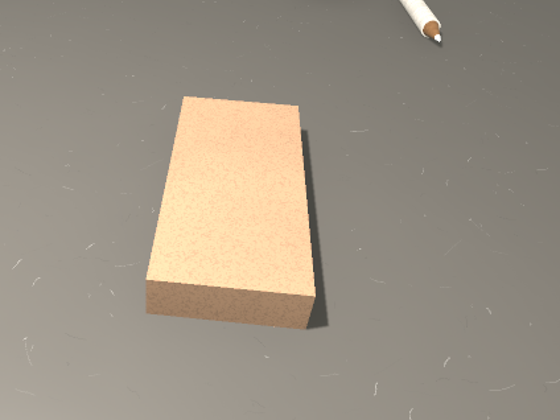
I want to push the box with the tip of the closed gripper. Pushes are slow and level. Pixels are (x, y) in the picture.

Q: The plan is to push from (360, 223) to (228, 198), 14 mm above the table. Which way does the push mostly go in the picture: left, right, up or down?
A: left

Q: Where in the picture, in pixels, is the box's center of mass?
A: (234, 193)

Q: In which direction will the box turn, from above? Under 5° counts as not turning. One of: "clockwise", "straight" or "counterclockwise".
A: clockwise
